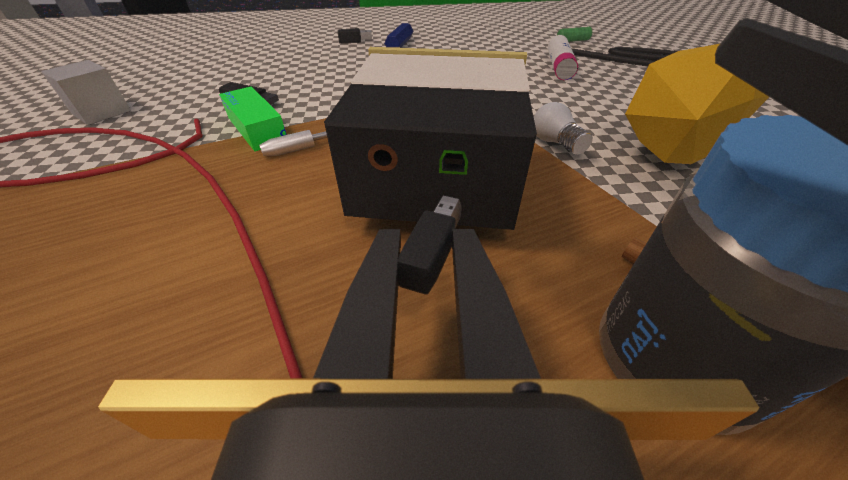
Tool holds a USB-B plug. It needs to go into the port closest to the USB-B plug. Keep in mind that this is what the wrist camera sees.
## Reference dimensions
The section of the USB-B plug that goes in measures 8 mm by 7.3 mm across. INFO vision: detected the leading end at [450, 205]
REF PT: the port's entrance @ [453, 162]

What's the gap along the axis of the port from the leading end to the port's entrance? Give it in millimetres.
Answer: 18 mm

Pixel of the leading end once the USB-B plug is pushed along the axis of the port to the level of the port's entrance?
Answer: [454, 176]

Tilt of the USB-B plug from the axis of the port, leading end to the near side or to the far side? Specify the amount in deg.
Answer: 0°

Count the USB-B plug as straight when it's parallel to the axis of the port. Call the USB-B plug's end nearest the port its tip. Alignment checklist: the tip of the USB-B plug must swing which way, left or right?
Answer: left

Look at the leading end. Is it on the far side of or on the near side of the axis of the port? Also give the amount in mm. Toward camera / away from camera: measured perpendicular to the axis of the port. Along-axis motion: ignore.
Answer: 6 mm to the far side

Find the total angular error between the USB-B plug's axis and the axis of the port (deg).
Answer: 13
